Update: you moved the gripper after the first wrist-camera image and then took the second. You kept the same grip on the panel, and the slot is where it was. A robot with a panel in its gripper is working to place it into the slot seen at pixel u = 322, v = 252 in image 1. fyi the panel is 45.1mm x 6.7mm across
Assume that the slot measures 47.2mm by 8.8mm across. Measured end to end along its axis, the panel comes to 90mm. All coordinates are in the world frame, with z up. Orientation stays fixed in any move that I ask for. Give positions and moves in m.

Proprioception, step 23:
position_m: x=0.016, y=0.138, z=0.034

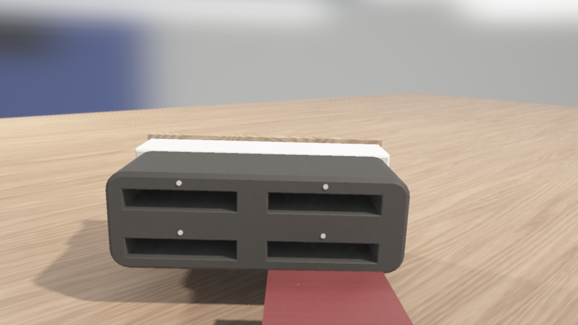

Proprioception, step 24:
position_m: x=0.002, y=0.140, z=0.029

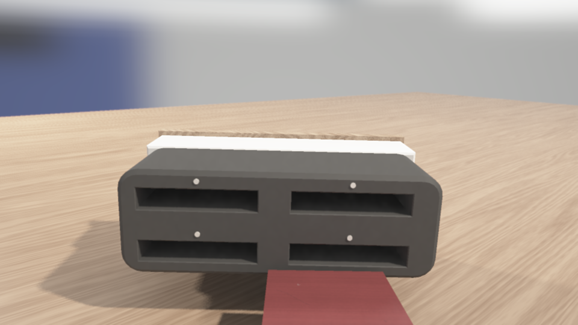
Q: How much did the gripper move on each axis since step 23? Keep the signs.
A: x=-0.014, y=0.002, z=-0.005

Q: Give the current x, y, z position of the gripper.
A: x=0.002, y=0.140, z=0.029
